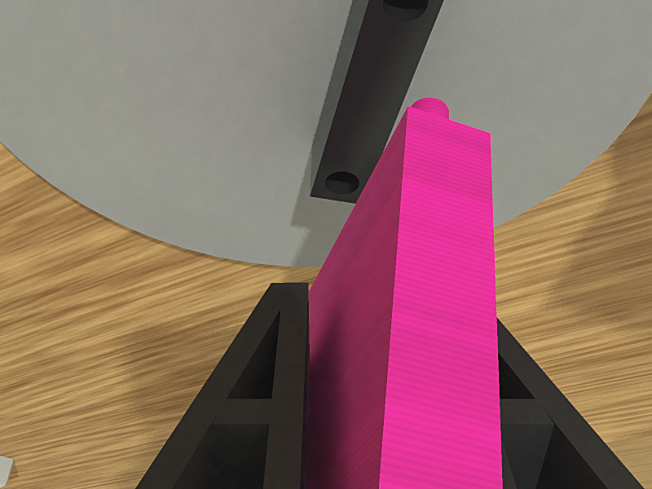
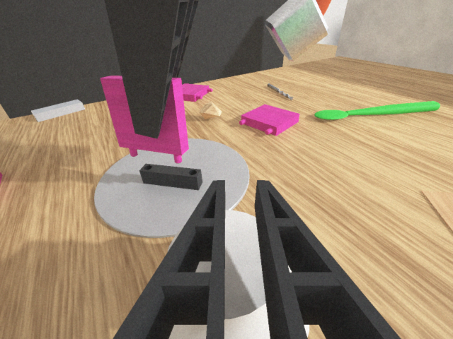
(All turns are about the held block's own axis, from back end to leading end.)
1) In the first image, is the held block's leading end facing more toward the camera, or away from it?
away
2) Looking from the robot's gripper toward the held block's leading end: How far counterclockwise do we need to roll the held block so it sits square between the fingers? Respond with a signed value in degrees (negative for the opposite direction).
17
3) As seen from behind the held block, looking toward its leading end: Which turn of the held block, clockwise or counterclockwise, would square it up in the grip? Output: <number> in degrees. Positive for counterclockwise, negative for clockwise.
17
